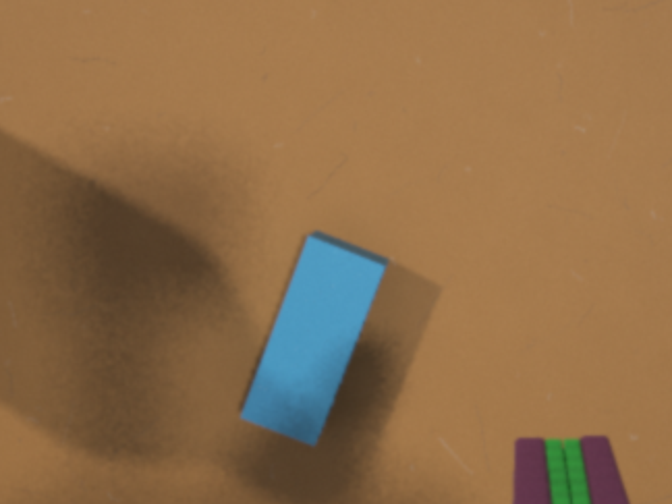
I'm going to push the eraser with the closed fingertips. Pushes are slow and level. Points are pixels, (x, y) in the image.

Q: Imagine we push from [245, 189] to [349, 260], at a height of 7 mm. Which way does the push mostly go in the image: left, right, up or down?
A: right

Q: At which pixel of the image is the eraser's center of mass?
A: [315, 337]

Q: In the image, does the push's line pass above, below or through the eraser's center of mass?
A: Above it

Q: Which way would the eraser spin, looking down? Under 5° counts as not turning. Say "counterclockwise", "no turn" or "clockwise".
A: clockwise
